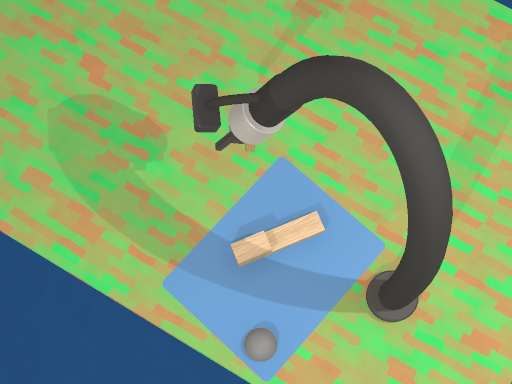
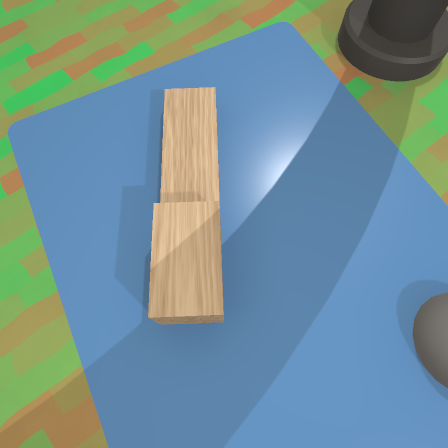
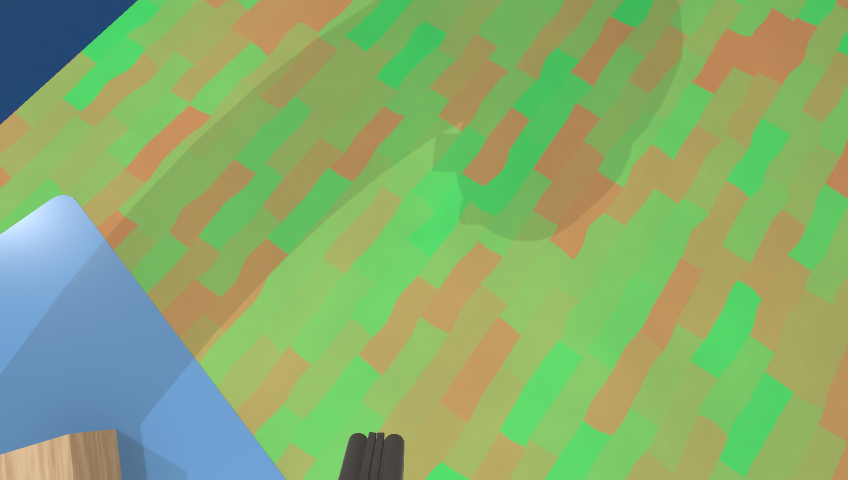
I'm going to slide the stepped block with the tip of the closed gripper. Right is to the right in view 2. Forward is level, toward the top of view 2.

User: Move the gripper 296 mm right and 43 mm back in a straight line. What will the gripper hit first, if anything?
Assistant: Nothing
